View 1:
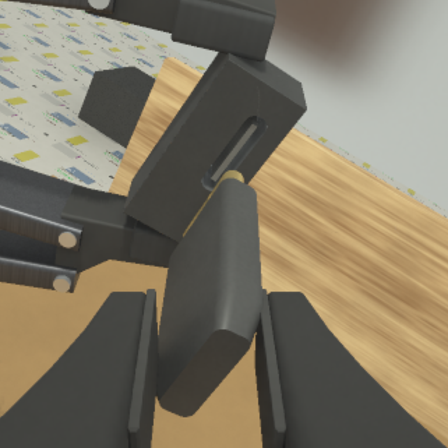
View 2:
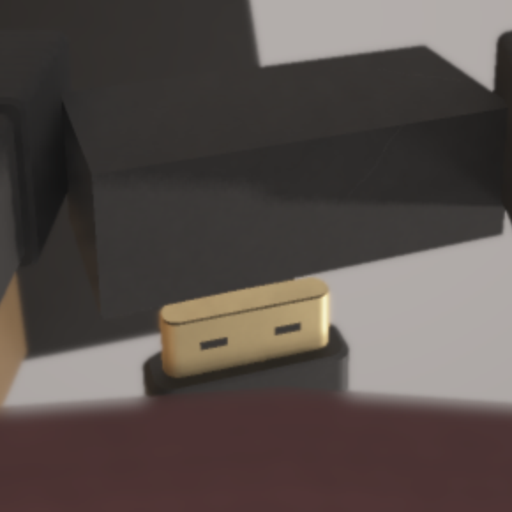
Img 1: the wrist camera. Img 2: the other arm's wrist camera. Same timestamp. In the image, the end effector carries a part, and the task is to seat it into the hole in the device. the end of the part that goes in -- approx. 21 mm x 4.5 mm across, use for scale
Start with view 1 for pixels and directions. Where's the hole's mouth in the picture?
[233, 155]
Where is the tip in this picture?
[212, 207]
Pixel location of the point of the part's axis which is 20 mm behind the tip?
[209, 262]
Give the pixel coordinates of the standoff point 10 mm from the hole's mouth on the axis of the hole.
[233, 176]
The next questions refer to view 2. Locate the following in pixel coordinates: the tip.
[245, 299]
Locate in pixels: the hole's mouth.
[312, 206]
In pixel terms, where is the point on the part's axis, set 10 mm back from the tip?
[247, 367]
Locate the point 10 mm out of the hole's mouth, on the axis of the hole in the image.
[311, 278]
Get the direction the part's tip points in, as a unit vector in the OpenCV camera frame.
[-0.01, -0.94, -0.33]
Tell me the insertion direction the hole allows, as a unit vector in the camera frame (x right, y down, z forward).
[0.00, -0.95, -0.32]
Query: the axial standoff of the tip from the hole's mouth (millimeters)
11.2
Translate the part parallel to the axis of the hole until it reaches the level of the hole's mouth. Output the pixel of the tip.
[245, 217]
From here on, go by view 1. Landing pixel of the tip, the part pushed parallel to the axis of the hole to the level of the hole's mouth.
[214, 182]
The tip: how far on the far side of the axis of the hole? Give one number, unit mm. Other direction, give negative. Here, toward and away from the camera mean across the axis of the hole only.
7.3
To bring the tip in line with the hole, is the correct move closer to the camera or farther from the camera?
closer
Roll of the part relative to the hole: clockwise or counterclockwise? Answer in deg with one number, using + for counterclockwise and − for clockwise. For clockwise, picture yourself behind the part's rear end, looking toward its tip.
3
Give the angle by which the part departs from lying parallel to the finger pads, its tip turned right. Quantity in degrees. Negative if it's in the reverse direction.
2
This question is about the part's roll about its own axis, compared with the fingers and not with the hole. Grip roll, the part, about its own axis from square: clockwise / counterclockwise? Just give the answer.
clockwise
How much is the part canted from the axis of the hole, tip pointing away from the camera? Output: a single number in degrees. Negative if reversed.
1
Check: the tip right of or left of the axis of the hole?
left
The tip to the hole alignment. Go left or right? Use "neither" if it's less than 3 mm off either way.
right
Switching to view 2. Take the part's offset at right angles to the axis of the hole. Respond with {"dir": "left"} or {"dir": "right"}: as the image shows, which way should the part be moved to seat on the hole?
{"dir": "right"}
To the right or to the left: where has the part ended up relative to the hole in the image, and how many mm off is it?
To the left, 7.9 mm
